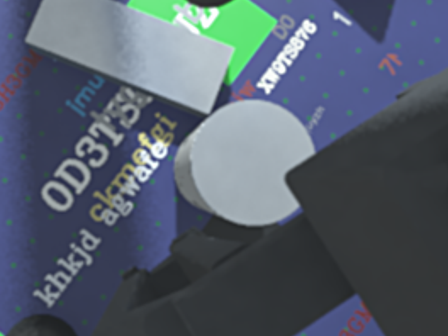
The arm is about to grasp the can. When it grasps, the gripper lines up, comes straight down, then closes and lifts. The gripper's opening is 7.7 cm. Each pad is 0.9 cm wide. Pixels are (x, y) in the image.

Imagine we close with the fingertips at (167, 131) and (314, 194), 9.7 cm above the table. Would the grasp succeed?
Yes.
